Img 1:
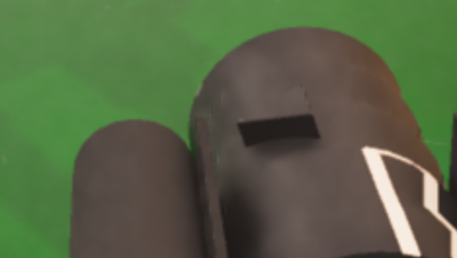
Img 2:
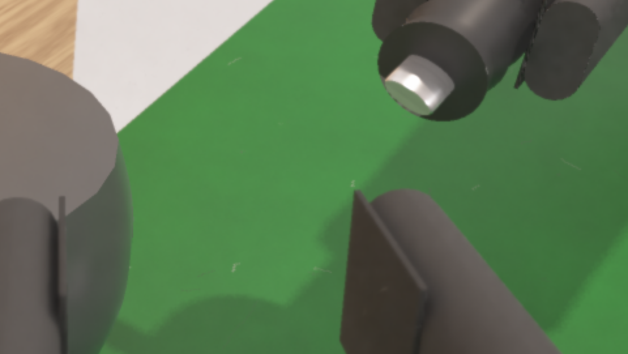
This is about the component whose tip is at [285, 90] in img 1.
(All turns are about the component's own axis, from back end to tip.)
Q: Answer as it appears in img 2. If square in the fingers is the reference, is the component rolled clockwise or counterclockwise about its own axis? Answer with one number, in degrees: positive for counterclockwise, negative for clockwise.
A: -20

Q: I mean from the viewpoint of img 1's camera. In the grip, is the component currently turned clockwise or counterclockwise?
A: counterclockwise

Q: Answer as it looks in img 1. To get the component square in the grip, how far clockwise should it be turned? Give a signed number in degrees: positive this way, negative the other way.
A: 20

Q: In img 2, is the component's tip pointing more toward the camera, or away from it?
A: toward
